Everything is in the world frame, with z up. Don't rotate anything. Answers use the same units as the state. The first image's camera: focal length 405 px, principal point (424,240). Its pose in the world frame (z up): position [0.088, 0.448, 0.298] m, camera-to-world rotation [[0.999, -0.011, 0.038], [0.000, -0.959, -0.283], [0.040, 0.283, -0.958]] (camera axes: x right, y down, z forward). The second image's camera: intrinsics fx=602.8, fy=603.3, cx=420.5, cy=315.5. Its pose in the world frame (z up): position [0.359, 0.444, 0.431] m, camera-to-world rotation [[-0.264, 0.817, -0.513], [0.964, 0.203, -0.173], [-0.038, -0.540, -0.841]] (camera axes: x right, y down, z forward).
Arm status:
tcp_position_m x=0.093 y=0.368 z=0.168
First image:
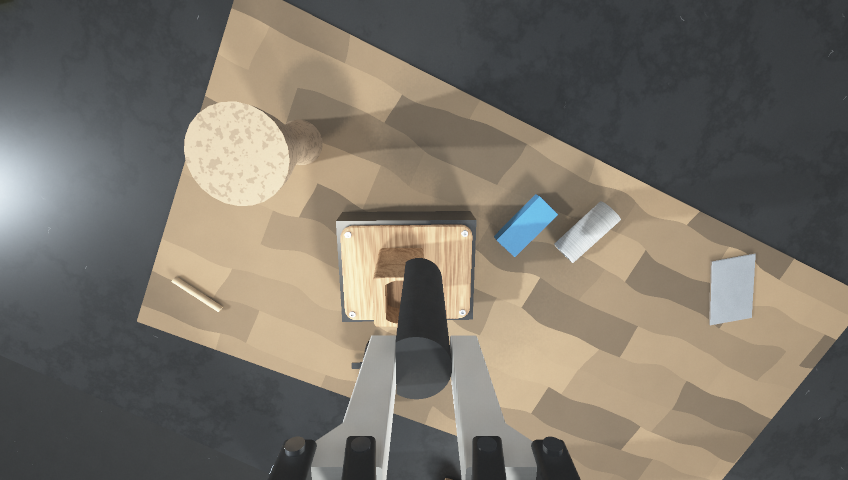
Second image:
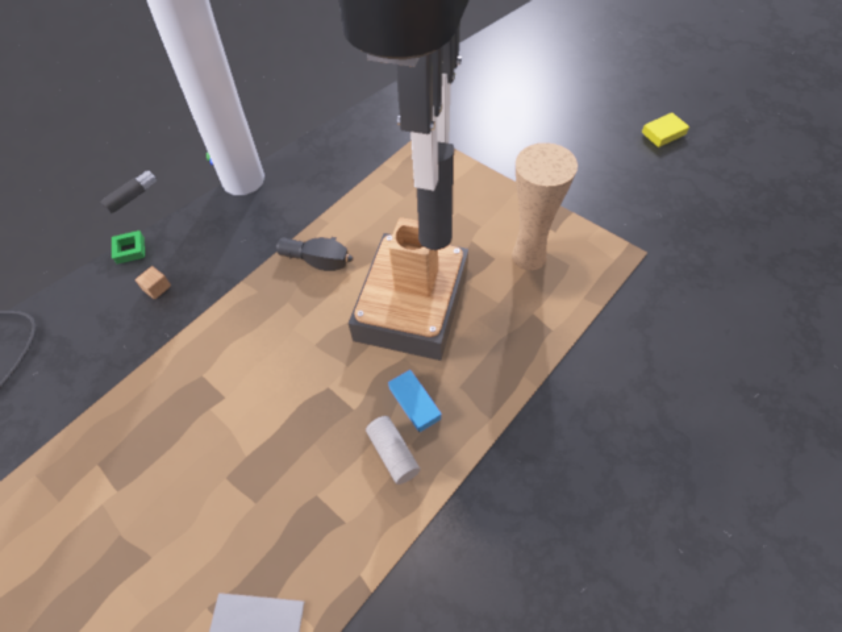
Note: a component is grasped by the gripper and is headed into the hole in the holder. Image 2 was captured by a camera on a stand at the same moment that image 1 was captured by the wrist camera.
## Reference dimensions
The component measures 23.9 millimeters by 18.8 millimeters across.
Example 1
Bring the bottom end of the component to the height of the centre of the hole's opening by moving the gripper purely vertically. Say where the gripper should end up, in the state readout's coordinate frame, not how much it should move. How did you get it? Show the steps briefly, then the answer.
Now at x=0.093 y=0.368 z=0.168
Move by x=0.000 y=0.000 z=-0.015
x: 0.093 + 0.000 = 0.093
y: 0.368 + 0.000 = 0.368
z: 0.168 - 0.015 = 0.153
Answer: x=0.093 y=0.368 z=0.153
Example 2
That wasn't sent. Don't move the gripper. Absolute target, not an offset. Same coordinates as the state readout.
x=0.093 y=0.368 z=0.168
